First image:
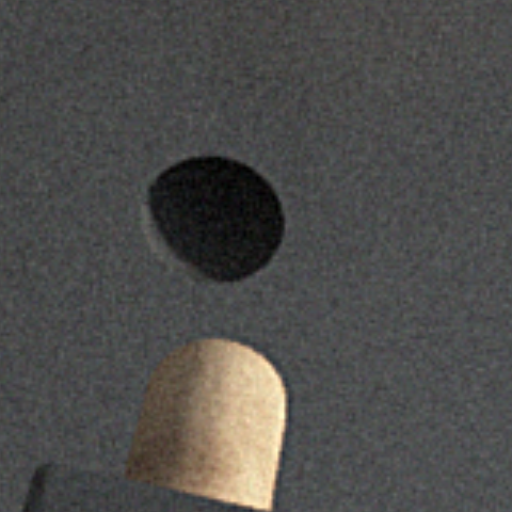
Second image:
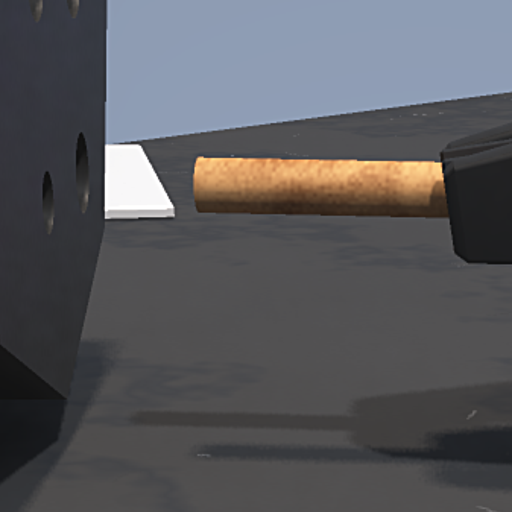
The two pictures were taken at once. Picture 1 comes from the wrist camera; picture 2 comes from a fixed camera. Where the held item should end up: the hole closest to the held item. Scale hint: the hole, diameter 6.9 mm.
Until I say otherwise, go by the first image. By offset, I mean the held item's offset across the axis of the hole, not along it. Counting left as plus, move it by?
2.0 mm
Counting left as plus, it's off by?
-2.0 mm
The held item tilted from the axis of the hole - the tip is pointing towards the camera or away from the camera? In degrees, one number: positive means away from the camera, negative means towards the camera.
5.1
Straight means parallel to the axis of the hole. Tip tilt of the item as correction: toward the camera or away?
As correction, the tip should be tilted 5.1° toward the camera.
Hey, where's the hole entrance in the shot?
(213, 220)
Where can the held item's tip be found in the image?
(215, 403)
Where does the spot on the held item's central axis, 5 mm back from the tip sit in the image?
(204, 456)
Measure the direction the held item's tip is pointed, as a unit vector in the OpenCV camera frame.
[0.13, -0.38, 0.92]
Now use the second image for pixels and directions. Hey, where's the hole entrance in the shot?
(48, 202)
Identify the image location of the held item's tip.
(198, 185)
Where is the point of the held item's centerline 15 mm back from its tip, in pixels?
(334, 188)
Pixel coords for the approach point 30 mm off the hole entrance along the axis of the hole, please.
(320, 203)
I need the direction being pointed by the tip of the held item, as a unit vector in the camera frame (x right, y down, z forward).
[-1.00, -0.03, 0.07]
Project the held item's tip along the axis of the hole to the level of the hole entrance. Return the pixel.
(46, 184)
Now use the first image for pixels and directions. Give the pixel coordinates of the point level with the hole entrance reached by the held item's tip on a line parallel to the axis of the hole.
(254, 228)
